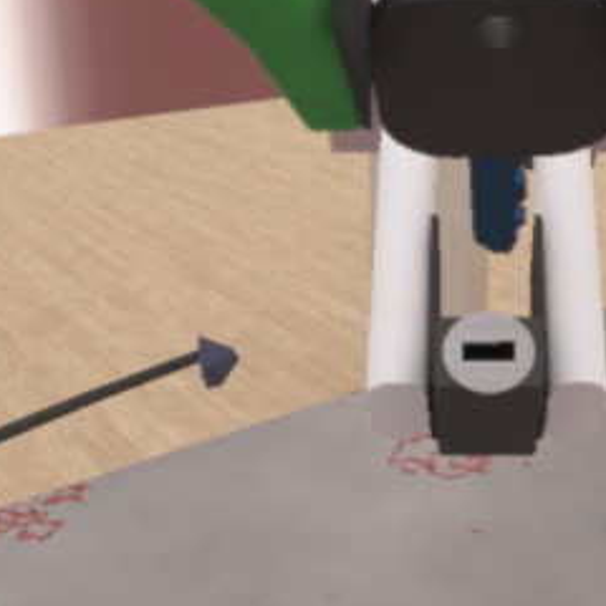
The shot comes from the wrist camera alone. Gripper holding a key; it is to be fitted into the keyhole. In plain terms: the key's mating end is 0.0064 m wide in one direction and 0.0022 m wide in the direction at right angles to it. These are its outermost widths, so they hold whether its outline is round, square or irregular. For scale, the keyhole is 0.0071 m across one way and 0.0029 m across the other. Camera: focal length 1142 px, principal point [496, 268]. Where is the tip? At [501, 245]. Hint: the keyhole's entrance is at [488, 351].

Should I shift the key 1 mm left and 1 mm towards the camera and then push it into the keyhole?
Yes. It's already straight, so go ahead.
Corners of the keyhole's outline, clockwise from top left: [462, 341], [514, 341], [515, 360], [462, 360]
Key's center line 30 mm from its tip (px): [498, 79]
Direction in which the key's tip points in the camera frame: [0.01, 0.50, 0.87]
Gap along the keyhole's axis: 25 mm
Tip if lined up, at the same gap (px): [491, 250]
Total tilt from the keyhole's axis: 3 degrees
